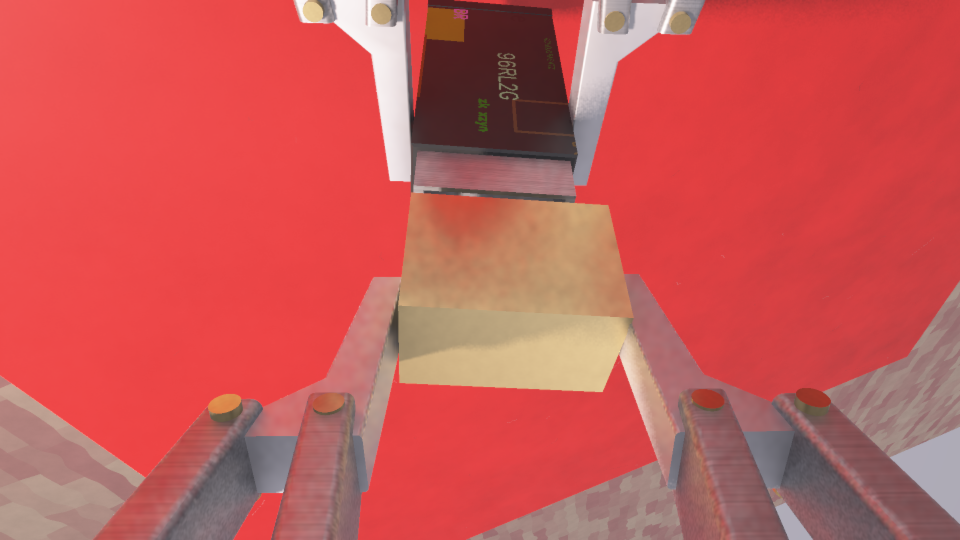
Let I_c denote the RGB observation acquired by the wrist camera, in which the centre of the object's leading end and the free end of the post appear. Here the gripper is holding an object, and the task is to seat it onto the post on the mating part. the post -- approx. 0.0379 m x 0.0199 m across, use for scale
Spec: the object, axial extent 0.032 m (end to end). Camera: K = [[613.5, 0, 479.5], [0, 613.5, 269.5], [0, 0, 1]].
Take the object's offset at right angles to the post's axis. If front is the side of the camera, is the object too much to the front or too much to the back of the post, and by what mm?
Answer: Too much to the front, 1.9 mm.
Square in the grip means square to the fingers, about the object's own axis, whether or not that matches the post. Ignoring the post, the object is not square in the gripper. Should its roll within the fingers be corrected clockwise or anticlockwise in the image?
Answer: Anticlockwise
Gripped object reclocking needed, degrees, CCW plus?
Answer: +6°
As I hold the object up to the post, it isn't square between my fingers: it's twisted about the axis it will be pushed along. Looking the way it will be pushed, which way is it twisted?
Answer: Clockwise
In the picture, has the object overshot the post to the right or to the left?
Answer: It has overshot to the right.
